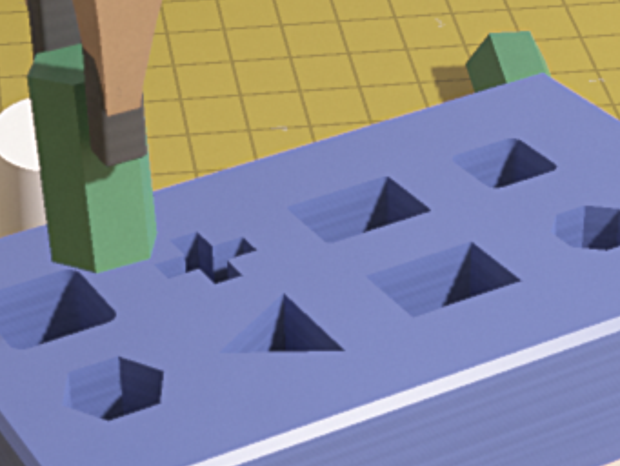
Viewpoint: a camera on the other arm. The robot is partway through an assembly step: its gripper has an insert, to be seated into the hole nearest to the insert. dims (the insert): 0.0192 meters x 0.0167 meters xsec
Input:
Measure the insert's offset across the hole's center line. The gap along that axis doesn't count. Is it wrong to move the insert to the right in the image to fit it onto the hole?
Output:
Yes
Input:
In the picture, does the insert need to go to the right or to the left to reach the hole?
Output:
It needs to go to the left.
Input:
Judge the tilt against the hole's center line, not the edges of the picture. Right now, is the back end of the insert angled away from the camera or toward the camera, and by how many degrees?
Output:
Away from the camera, 5 degrees
